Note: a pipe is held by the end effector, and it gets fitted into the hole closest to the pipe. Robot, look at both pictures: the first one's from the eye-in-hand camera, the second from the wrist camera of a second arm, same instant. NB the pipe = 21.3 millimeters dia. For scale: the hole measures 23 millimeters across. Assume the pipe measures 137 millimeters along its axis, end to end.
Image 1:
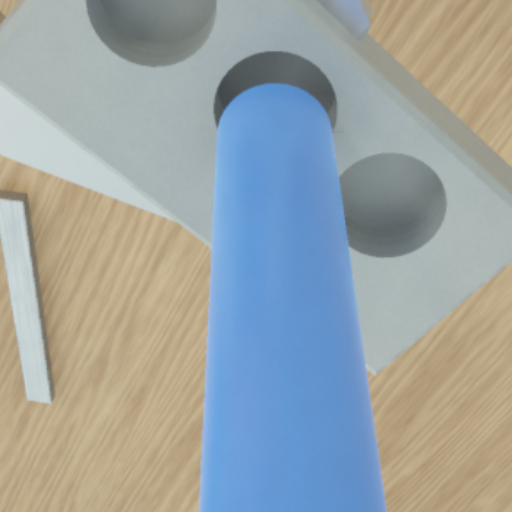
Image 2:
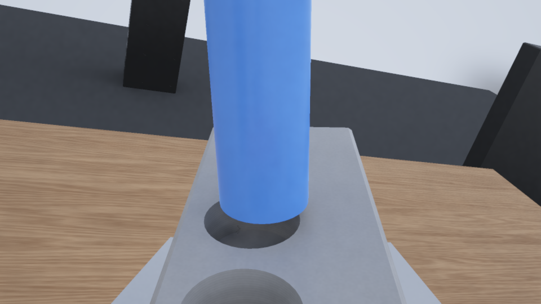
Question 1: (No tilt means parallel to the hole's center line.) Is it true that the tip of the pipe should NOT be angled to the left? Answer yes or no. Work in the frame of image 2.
no

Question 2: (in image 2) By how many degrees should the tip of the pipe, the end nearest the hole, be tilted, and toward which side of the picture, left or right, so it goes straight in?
2° to the left

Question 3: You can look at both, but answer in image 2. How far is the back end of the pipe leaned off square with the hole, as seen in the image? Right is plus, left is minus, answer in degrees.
-2°

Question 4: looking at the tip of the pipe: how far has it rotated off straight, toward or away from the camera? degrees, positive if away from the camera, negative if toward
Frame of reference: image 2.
-2°

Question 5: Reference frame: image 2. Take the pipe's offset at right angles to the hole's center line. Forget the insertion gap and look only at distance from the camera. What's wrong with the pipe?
Too far from the camera.

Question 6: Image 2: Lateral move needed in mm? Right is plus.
-3 mm

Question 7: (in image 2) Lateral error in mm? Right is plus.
3 mm
